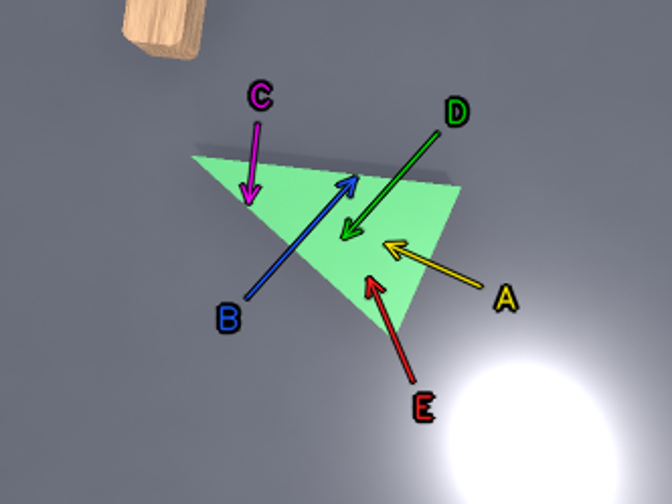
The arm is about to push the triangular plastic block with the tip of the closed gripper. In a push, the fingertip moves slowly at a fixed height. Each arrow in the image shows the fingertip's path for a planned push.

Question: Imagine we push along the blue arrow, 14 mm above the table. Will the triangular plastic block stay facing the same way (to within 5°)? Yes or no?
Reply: No
